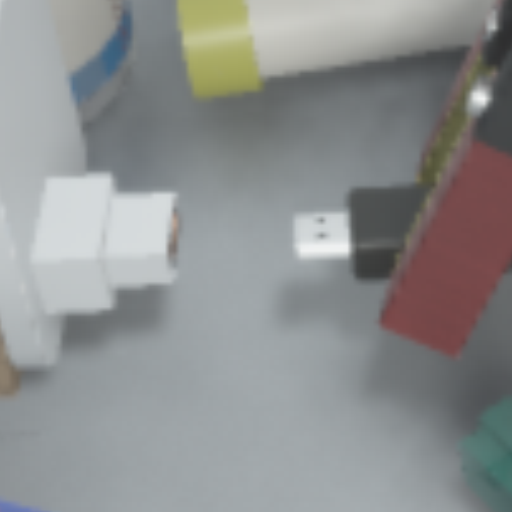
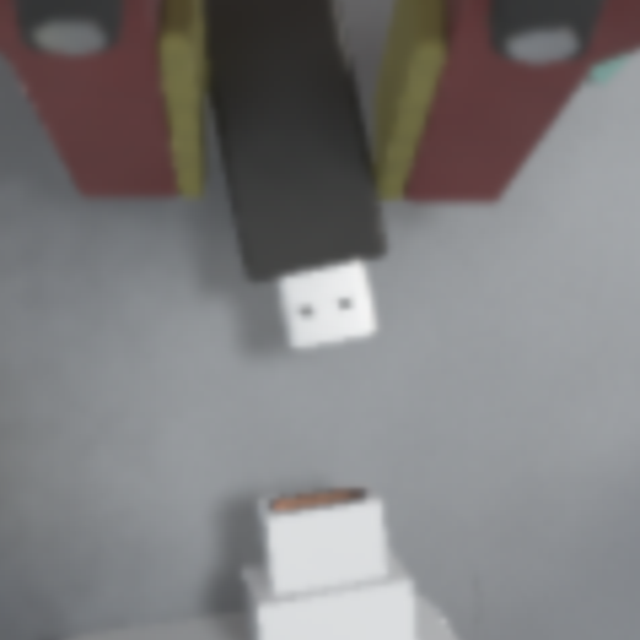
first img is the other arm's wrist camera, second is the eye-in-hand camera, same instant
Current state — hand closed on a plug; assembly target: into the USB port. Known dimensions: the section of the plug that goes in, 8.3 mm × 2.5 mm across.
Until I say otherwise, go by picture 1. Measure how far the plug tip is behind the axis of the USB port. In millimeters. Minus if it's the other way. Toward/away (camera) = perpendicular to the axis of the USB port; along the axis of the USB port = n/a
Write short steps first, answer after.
Picture 1: tip at [295, 238], USB port at [173, 237]
Picture 2: tip at [332, 340], USB port at [318, 499]
Let g be the gap along the axis, d the offset away from picture 1's camera, and s the offset downward in picture 1
s ≈ 1.1 mm
In picture 1 it looks 15.2 mm out along the axis: 0.98 g + 0.18 d = 15.2
In picture 2 it looks 2.6 mm across the axis (right is positive): -0.83 d + 0.55 s = 2.6
Solving: g = 16.0 mm, d = -2.4 mm
Answer: -2.4
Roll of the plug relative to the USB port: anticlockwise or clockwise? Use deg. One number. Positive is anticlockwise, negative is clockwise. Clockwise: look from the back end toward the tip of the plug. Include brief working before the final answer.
Across its tip, its midline runs from [294, 229] to [295, 246]
Matched to the USB port, that would run from [294, 231] to [295, 245]
So it's rolled about 10° clockwise
Answer: -10
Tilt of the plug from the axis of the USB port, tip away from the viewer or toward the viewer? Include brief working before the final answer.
If it were straight, the plug would be seen about 82° from end-on
It's seen about 90° from end-on
Its back end leans 90 - 82 = 8° away from the viewer, so its tip points toward the viewer
Answer: Toward
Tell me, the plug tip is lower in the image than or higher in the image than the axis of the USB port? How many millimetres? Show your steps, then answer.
Tip at [295, 238], USB port at [173, 237]
Gap along the axis ≈ 15.9 mm
Pushed straight in, it lands at [170, 246]
Its miss has a component of 8.5 px toward the bottom of the picture
Scale that way ≈ 7.92 px/mm
Offset = 8.5 / 7.92 = 1.1 mm
Answer: 1.1 mm lower
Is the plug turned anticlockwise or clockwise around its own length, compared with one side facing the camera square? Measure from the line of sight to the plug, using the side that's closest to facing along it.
Anticlockwise
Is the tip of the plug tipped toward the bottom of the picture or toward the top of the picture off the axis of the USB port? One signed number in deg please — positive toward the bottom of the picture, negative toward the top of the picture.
0
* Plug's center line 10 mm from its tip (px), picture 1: [374, 233]
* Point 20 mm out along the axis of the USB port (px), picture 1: [329, 227]
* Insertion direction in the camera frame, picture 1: [-0.99, 0.07, 0.11]
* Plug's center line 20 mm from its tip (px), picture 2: [290, 128]
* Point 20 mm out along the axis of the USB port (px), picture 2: [301, 299]
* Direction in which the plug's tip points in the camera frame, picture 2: [0.20, 0.98, 0.05]
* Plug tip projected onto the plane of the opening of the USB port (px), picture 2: [345, 499]
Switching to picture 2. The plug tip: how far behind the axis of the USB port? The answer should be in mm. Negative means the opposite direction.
-0.4
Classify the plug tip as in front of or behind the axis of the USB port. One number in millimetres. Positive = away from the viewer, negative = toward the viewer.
-0.4
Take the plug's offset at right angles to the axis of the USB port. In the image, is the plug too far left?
No
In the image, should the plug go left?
Yes
